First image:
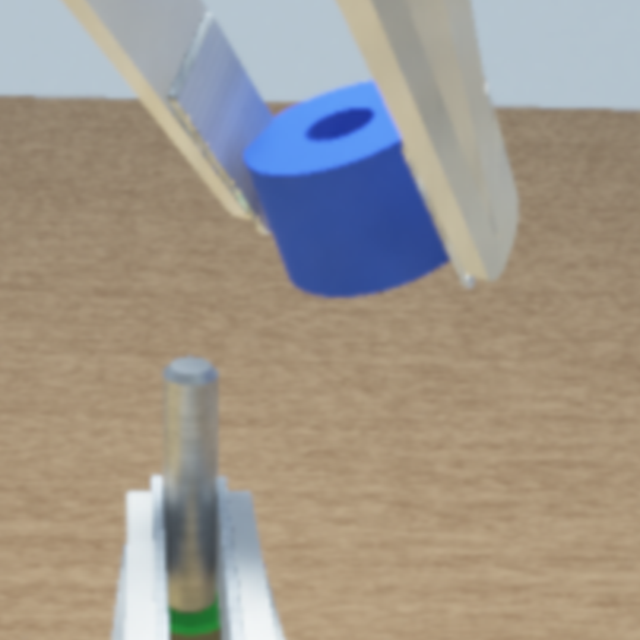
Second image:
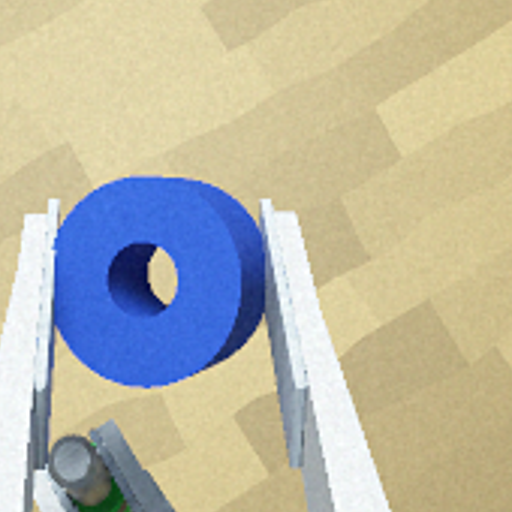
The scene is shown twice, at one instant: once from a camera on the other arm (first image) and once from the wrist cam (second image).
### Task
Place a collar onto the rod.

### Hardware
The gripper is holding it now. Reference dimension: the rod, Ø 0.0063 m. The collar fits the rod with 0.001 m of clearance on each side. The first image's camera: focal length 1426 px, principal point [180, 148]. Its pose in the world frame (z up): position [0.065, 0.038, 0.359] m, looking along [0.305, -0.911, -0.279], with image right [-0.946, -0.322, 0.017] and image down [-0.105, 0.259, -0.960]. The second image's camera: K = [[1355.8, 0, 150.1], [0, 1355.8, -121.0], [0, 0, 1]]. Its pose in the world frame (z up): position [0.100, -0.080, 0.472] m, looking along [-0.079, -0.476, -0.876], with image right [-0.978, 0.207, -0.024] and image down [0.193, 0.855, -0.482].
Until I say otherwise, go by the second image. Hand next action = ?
Swing the collar's tail end 15° right and 14° up in the image, pivoting on its leading end. Shift the collar 13.6 mm left and 20.2 mm down in the image. Then guide it straight on.
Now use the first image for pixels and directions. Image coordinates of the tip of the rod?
[190, 365]
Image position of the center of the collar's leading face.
[381, 245]
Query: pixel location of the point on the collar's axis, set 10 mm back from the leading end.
[355, 170]
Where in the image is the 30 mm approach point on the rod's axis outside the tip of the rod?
[192, 102]
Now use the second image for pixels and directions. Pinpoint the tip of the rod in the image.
[72, 460]
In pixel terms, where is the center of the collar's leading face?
[180, 273]
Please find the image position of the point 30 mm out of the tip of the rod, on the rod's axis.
[46, 432]
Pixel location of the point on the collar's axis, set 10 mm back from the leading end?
[157, 277]
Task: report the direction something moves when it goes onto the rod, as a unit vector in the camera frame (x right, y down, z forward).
[0.04, 0.48, 0.88]
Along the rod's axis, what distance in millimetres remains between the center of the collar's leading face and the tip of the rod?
10.4 mm
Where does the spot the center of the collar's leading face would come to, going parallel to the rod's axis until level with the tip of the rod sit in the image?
[181, 291]
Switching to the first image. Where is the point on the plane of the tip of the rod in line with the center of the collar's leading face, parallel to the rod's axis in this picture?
[377, 328]
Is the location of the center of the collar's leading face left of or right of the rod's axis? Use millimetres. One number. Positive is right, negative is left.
21.1
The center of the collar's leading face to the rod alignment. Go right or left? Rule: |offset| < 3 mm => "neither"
left
